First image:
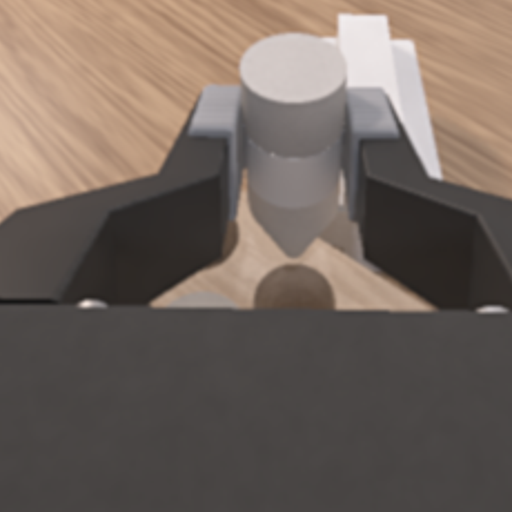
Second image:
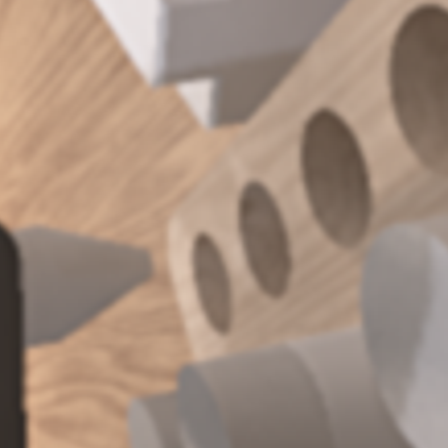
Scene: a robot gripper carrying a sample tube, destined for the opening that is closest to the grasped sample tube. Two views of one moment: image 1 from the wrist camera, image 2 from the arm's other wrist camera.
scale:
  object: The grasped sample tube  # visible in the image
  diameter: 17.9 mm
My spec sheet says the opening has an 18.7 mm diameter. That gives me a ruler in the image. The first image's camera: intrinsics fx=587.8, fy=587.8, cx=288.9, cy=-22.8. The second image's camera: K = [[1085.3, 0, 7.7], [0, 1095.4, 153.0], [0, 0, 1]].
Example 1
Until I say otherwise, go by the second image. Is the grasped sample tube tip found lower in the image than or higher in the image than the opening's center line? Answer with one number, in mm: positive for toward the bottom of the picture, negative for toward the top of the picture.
+0.2

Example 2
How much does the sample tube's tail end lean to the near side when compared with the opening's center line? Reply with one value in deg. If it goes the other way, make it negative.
0

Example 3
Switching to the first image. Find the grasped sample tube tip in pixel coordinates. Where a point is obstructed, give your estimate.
(293, 248)

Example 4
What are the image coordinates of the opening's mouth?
(294, 302)

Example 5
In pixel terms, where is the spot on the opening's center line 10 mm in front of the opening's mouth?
(294, 275)

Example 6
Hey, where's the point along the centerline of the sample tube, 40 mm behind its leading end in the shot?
(293, 105)

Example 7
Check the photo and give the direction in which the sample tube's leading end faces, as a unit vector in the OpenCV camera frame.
[0.00, 0.86, 0.51]

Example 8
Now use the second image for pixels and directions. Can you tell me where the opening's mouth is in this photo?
(263, 239)

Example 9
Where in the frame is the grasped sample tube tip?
(148, 262)

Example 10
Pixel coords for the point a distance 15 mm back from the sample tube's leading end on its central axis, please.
(55, 281)

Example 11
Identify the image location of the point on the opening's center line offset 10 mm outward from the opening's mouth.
(203, 250)

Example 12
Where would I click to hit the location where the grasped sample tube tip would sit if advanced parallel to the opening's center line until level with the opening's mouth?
(262, 240)

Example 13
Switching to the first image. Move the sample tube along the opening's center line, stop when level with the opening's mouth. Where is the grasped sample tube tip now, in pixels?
(293, 301)
